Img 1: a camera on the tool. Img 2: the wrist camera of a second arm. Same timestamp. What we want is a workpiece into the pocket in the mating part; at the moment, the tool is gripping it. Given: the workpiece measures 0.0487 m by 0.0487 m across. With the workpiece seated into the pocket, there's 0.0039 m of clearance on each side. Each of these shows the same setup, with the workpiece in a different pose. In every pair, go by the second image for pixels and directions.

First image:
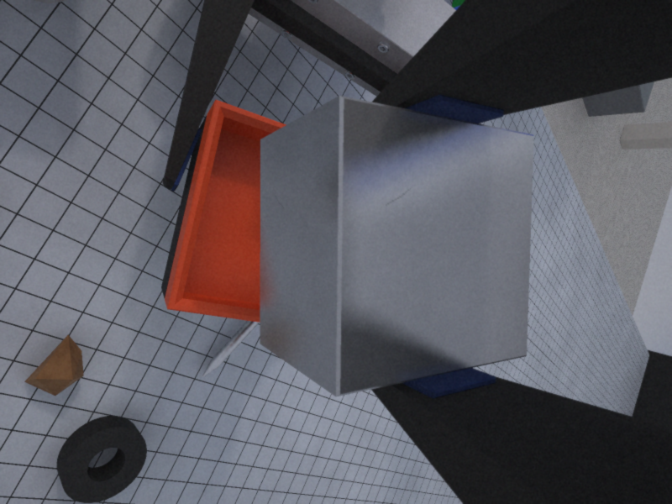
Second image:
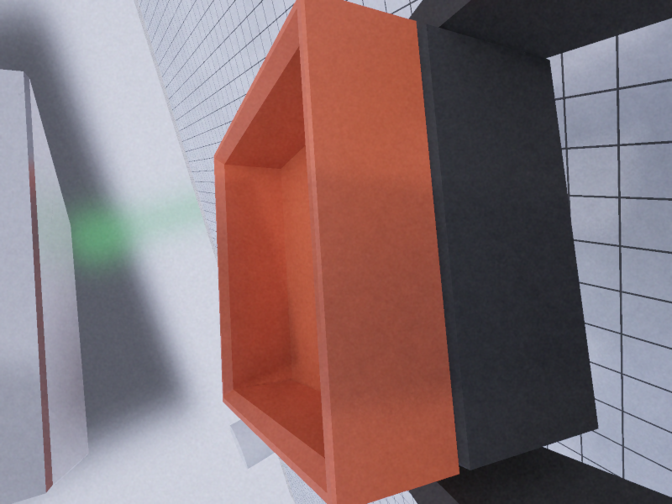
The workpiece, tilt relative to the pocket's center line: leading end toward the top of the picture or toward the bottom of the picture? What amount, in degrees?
Up, 5°

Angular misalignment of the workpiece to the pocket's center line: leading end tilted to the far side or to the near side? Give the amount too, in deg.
Far side, 2°

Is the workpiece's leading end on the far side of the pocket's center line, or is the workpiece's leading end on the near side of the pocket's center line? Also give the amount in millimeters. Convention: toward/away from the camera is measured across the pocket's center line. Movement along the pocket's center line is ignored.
Far side, 1.9 mm

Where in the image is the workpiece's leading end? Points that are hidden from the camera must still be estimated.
(65, 304)

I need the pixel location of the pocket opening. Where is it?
(249, 261)

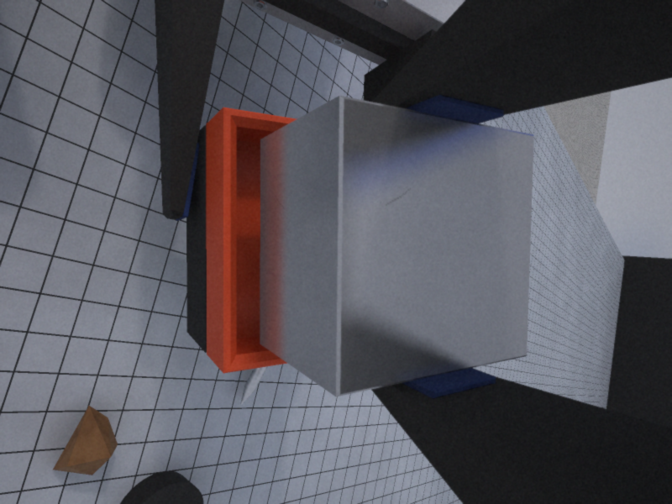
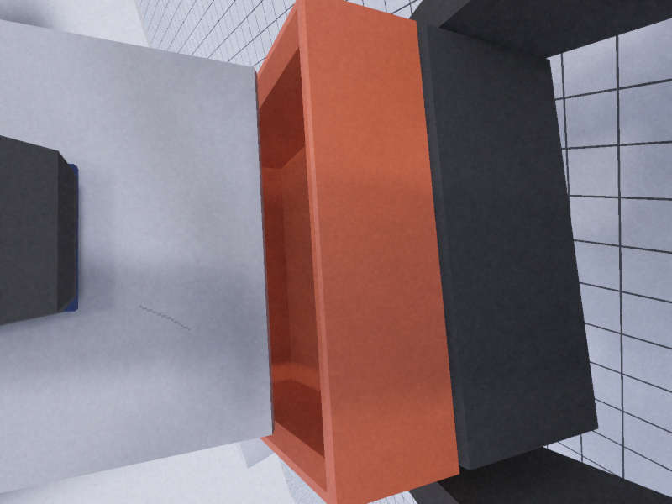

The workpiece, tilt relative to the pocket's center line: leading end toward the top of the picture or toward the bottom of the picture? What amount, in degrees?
0°

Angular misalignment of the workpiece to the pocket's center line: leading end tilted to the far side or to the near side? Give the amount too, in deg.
0°

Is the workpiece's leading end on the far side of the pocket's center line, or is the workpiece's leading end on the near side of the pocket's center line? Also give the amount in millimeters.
0.0 mm

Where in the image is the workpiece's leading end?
(228, 261)

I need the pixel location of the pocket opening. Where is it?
(249, 261)

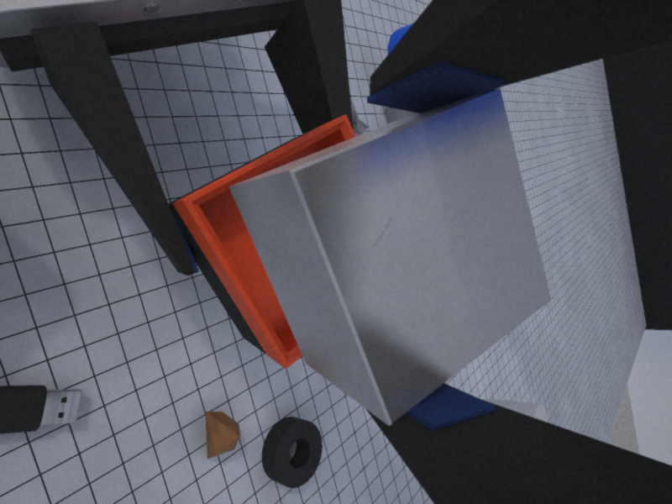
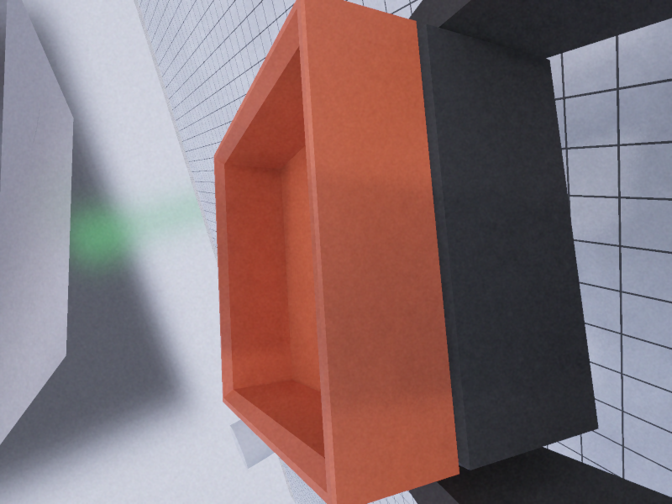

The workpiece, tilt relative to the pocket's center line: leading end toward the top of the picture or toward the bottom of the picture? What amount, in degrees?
Down, 2°

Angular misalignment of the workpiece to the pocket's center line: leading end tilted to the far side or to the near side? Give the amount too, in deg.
Near side, 1°

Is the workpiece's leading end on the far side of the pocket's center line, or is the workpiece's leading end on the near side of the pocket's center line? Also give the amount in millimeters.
Near side, 2.7 mm

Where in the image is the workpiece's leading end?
(46, 227)

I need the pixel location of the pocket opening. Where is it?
(249, 261)

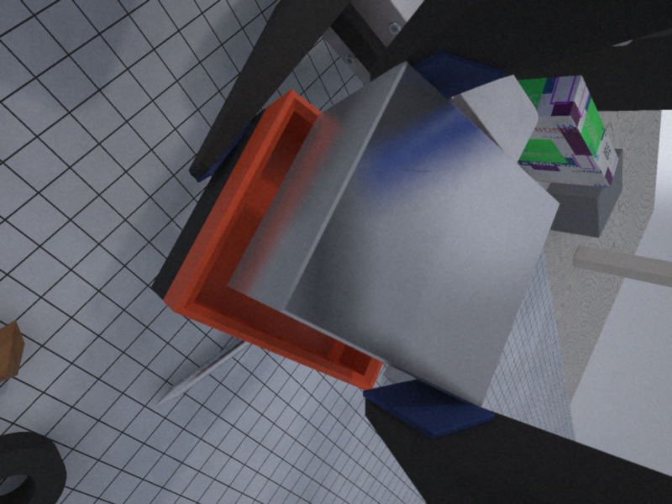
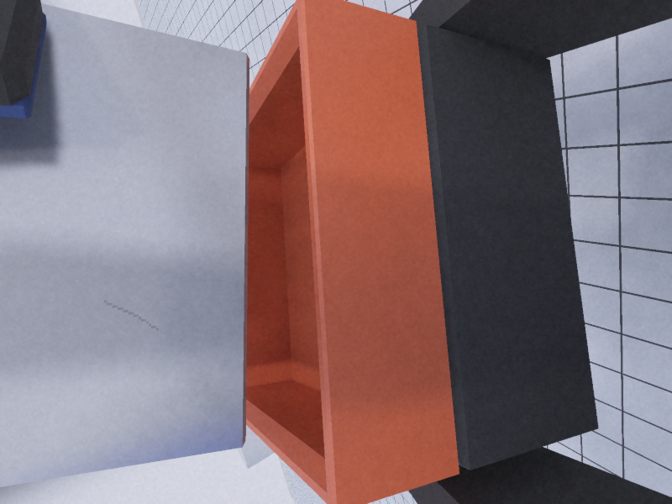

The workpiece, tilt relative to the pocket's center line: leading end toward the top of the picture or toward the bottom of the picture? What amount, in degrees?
Down, 3°

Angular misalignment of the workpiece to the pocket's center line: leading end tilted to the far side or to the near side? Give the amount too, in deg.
Near side, 1°

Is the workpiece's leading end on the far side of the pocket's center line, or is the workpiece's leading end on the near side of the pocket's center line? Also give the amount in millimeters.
Near side, 2.6 mm

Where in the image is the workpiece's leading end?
(215, 258)

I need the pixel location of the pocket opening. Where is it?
(249, 261)

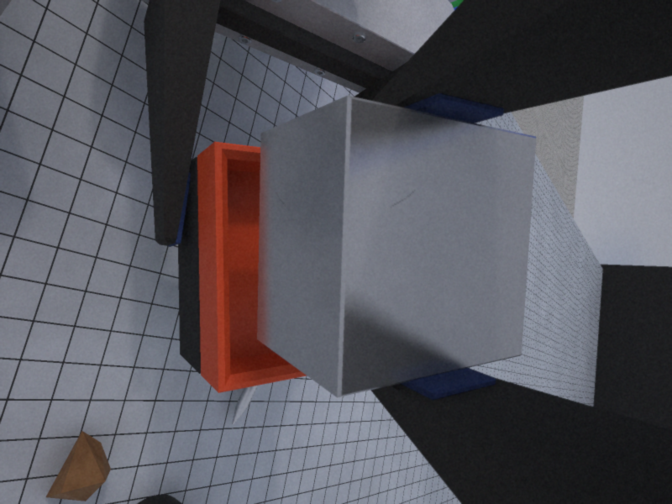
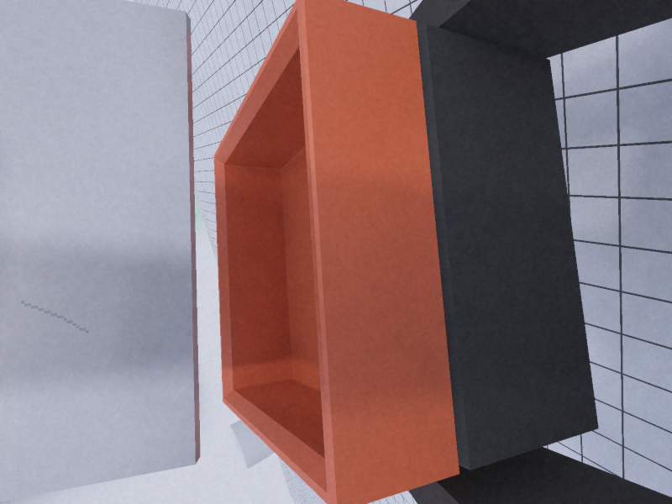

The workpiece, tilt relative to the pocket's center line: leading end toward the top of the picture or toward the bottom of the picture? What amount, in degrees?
0°

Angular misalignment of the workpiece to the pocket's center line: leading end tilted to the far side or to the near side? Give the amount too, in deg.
Near side, 5°

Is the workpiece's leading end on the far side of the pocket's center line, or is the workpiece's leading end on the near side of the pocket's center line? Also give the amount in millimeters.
Near side, 6.9 mm

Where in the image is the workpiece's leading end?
(187, 252)

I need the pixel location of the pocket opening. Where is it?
(249, 261)
